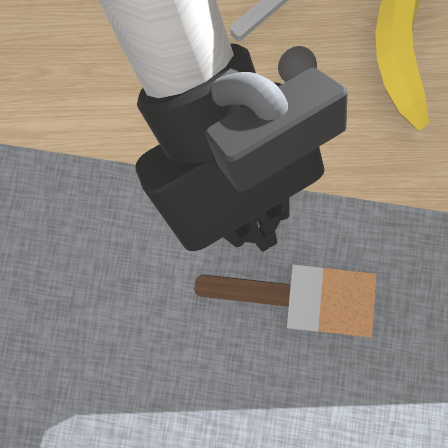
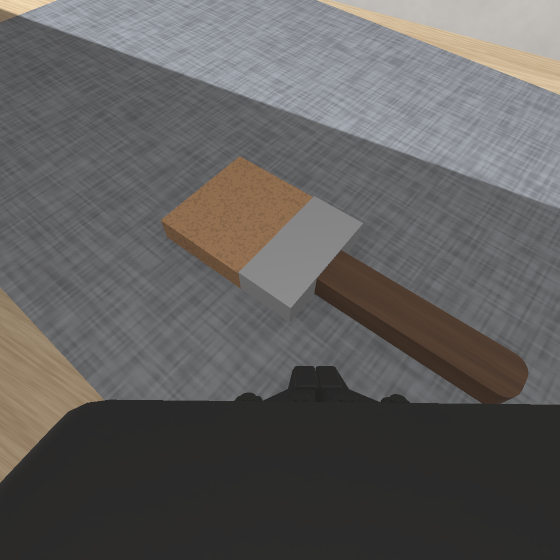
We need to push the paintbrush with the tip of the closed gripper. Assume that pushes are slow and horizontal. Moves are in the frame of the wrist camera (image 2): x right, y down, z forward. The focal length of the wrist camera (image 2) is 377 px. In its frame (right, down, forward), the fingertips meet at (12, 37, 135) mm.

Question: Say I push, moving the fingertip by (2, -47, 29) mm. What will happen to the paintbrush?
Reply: It slides along with almost no turn.

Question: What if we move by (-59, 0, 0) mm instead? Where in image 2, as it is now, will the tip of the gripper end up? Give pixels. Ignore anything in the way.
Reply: (148, 384)

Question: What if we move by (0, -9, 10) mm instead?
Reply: (312, 352)

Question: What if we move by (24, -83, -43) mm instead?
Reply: (428, 90)
